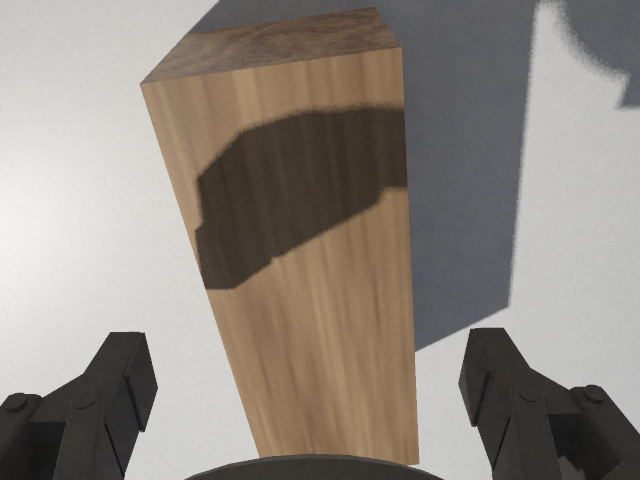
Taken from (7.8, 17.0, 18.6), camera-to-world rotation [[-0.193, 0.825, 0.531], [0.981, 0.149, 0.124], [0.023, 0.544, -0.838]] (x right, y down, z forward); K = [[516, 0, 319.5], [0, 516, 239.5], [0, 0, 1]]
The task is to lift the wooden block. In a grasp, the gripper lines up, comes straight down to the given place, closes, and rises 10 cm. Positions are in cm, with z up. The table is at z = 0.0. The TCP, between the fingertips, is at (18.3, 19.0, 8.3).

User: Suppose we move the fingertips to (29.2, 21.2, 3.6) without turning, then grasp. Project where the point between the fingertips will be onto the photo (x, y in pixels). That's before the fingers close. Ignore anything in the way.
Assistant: (312, 453)

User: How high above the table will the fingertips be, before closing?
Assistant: 3.6 cm

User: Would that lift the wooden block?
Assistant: No
